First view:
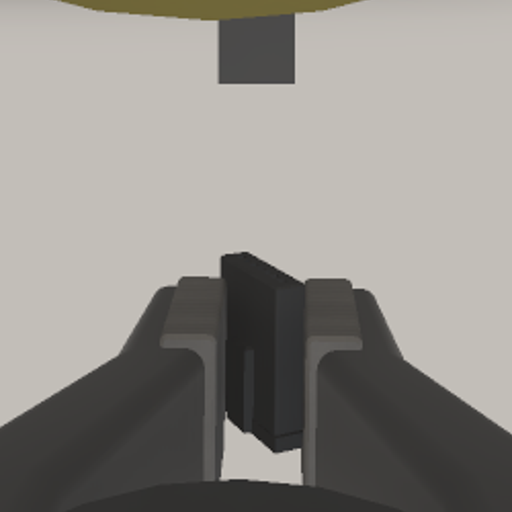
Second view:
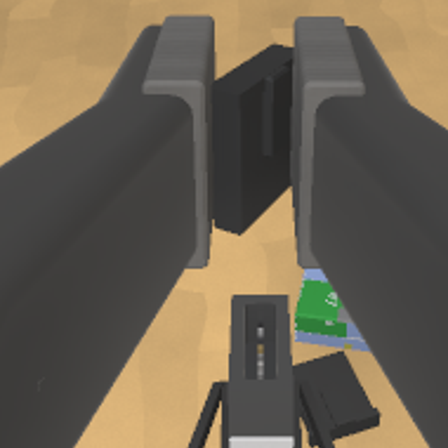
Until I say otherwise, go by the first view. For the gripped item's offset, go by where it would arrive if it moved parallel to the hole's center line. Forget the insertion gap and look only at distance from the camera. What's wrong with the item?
Too close to the camera.
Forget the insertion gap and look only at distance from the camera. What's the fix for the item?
Move it away from the camera.
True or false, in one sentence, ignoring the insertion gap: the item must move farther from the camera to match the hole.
True, it must move farther from the camera.
